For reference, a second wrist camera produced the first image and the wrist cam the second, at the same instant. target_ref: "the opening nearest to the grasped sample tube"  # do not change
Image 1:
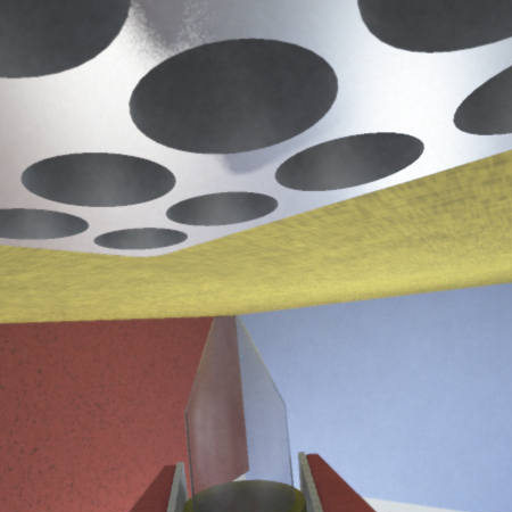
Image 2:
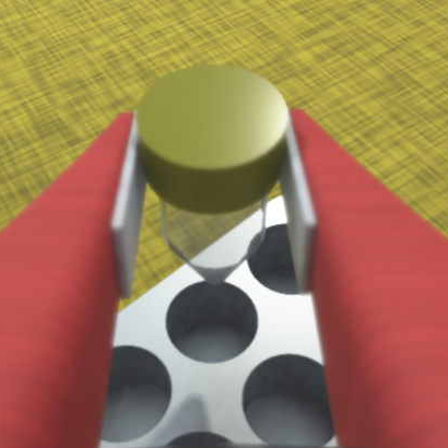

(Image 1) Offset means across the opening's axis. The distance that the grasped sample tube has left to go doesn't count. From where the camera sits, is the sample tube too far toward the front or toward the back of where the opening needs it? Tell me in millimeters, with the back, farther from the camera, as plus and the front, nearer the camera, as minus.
-1 mm

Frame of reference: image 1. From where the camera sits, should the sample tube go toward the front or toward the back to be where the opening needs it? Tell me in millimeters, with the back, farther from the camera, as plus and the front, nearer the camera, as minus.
+1 mm

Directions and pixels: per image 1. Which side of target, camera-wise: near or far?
Near.

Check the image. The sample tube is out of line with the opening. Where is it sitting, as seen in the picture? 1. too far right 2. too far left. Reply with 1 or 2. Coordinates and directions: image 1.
2

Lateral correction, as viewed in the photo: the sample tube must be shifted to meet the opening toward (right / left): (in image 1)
Right

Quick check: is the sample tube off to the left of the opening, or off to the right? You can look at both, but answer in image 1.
It's off to the left.
